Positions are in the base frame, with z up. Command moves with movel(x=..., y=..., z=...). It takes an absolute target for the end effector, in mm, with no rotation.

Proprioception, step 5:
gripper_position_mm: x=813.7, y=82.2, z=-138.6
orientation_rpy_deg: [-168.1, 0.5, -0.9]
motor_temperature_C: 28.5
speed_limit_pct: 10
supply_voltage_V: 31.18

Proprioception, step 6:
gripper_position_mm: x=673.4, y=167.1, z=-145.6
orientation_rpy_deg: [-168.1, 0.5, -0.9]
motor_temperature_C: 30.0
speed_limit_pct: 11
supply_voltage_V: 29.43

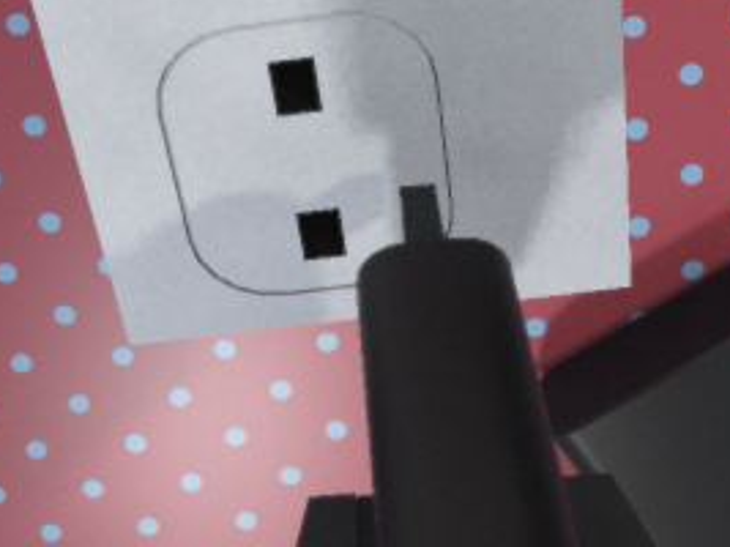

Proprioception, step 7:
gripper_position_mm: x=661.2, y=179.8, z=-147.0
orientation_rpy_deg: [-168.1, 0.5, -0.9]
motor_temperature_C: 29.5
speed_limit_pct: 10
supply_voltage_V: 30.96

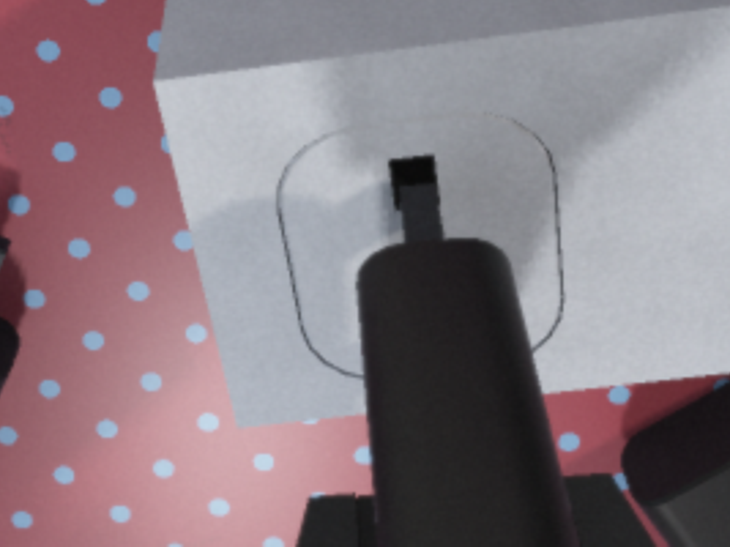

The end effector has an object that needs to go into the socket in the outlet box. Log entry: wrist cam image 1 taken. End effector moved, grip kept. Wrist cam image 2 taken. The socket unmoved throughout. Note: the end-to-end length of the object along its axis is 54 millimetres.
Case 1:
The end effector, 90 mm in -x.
movel(x=571.2, y=179.8, z=-147.0)

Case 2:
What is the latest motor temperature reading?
29.5 C

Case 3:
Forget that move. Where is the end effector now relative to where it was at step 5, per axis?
x=-152.5, y=97.6, z=-8.4

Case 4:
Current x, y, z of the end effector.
x=661.2, y=179.8, z=-147.0
